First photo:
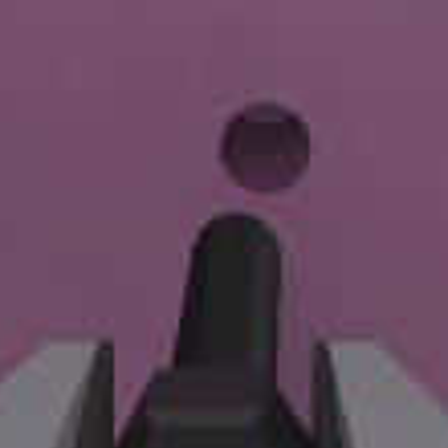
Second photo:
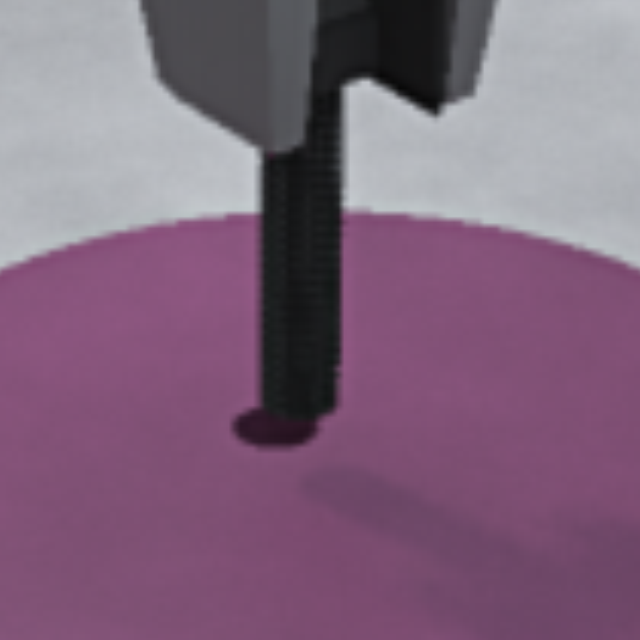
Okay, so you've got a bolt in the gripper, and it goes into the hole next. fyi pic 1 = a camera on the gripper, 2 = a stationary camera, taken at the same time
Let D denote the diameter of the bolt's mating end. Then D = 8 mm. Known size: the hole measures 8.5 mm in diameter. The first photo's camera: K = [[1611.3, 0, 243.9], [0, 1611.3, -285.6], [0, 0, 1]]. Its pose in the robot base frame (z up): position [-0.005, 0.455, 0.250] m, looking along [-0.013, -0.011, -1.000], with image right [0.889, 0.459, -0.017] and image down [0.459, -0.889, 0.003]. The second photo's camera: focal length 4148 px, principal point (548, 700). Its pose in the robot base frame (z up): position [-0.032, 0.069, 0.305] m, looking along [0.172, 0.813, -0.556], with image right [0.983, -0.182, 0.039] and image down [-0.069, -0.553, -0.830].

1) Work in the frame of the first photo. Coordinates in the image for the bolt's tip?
(236, 254)

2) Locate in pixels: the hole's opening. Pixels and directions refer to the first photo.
(265, 148)

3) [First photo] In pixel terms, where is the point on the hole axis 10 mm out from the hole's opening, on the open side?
(265, 179)

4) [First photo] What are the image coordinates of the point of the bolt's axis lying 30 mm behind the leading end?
(219, 414)

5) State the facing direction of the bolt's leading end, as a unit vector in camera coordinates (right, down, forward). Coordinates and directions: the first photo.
[0.03, -0.04, 1.00]

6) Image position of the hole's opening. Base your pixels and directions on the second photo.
(276, 426)

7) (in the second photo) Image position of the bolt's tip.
(298, 401)

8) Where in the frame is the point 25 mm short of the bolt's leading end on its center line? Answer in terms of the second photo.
(301, 170)

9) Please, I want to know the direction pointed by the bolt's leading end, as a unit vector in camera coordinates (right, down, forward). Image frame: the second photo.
[-0.05, 0.81, 0.59]

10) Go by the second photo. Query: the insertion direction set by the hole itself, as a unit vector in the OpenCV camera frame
[-0.04, 0.83, 0.56]

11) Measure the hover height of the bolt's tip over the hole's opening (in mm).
7.2 mm

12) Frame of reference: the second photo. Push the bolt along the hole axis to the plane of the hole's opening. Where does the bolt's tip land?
(298, 466)

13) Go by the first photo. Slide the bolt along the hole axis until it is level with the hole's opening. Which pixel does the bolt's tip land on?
(238, 228)

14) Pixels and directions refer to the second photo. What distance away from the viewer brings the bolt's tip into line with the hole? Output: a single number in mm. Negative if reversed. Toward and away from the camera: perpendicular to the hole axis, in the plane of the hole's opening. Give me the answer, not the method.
7.6

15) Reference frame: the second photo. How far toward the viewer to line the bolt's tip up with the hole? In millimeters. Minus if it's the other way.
-7.6

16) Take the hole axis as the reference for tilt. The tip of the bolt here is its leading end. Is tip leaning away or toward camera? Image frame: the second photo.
away

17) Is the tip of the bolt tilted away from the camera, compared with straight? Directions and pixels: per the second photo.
Yes

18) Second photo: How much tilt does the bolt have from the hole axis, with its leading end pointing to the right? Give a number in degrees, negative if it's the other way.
0

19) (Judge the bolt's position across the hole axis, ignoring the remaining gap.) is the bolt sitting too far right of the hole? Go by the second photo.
yes

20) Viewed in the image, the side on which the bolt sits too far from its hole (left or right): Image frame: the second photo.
Right
